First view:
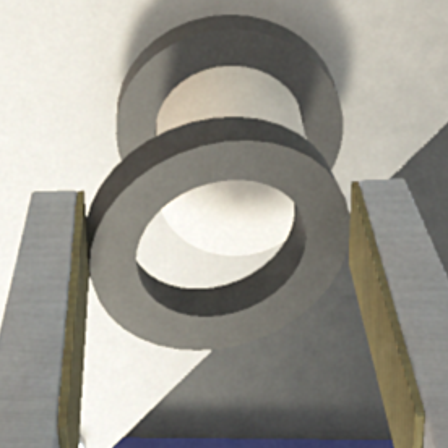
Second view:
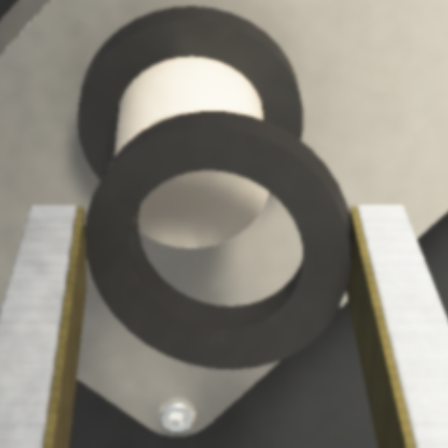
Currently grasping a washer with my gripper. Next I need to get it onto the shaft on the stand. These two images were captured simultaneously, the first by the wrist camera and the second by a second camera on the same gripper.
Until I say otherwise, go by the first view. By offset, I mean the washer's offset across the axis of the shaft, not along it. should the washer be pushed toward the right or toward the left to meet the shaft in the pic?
toward the right

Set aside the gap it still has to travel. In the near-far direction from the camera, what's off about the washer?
It's too near the camera.

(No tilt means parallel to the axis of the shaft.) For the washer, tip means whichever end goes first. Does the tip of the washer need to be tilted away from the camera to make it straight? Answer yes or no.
yes

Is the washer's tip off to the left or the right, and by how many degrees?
The left, 10°

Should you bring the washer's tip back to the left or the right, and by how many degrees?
The right, 10°
